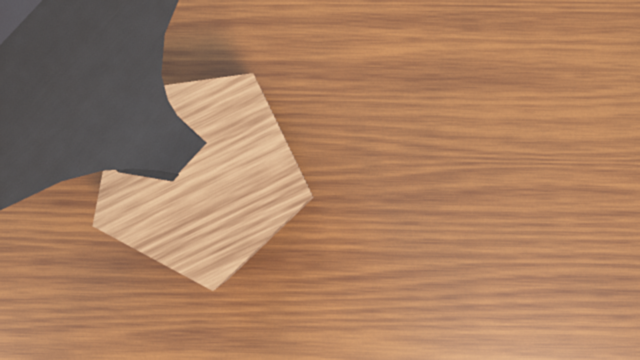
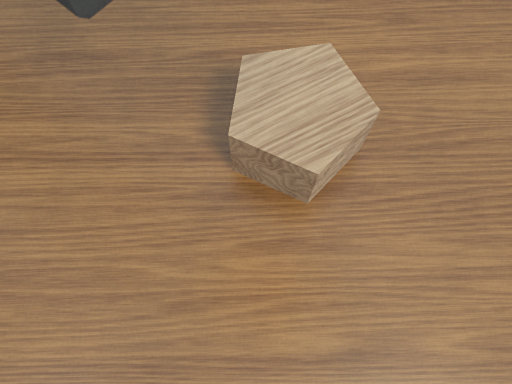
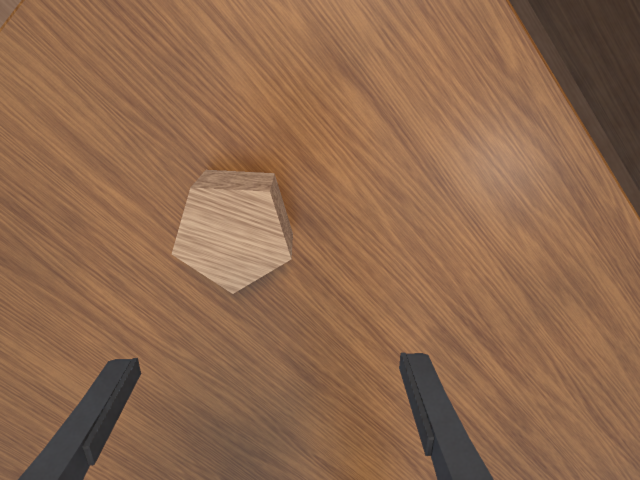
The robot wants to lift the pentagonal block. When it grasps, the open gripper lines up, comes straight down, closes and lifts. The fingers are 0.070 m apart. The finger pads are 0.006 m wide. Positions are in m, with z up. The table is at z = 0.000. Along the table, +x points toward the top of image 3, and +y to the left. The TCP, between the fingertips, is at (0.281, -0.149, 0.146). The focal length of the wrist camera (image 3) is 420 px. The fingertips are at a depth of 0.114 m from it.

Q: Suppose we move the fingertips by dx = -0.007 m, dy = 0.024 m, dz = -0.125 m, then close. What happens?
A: It's held firmly, and lifts cleanly.

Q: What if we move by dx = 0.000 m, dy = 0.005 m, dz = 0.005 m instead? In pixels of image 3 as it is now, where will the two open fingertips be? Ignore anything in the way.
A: (112, 377) and (382, 372)

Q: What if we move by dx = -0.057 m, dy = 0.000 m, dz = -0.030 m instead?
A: (193, 431) and (372, 426)

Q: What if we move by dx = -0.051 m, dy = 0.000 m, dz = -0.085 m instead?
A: (218, 330) and (357, 328)
